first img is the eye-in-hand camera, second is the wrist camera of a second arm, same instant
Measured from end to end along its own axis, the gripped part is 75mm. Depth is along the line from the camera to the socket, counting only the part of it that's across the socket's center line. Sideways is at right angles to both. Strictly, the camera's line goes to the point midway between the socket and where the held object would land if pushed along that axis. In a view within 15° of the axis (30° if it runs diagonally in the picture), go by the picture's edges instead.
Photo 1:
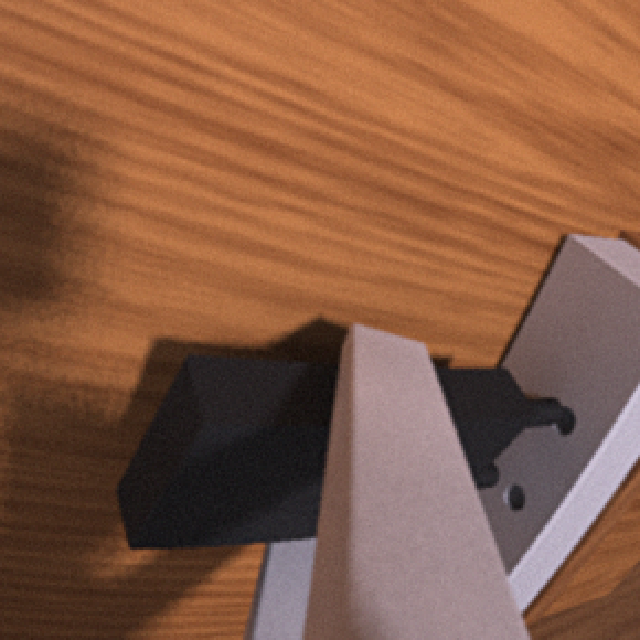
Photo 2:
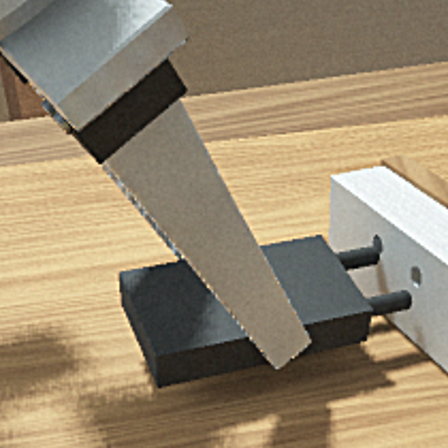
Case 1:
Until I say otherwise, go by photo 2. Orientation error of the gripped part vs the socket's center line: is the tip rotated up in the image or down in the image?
Down
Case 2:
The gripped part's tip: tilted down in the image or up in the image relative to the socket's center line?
Down
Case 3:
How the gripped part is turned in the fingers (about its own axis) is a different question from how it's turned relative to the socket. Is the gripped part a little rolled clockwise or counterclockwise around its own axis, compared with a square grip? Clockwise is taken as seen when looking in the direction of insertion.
Clockwise
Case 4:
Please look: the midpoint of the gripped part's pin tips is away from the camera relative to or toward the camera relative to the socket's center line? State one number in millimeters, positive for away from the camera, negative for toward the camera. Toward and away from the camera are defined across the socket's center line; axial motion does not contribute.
2.8
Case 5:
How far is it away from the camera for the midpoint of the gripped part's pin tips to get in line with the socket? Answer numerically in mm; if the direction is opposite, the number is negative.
-2.8
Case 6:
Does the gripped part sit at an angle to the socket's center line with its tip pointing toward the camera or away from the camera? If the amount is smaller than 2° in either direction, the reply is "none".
Toward
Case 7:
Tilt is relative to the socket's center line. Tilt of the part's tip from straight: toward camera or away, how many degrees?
Toward, 3°
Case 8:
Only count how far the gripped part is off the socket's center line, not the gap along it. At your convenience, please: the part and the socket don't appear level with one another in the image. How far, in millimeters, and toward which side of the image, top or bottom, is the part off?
Toward the bottom, 4.2 mm
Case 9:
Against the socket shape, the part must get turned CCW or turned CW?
CCW
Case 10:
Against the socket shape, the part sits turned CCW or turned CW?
CW
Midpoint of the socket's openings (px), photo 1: (538, 460)
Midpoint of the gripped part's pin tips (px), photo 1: (521, 444)
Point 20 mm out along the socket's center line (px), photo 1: (463, 475)
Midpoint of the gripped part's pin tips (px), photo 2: (392, 276)
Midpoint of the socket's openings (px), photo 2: (396, 260)
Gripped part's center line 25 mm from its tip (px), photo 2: (311, 293)
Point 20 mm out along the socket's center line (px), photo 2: (333, 274)
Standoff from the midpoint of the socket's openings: 0.8 mm
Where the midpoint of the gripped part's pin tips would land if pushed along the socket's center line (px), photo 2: (394, 276)
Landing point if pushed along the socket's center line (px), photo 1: (524, 443)
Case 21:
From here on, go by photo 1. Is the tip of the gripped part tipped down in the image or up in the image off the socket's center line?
Down
